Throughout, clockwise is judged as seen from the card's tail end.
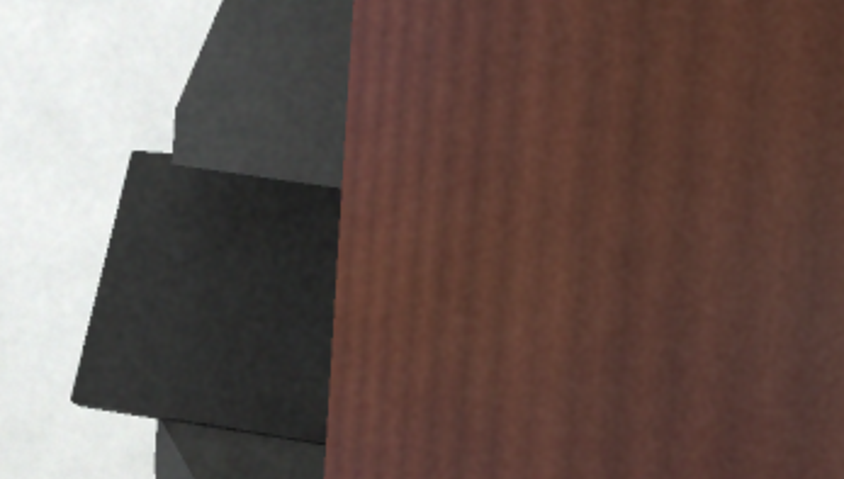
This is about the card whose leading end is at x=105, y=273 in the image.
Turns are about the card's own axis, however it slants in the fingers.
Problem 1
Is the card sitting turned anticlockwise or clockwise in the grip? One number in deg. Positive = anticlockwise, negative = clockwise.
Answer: -23.8
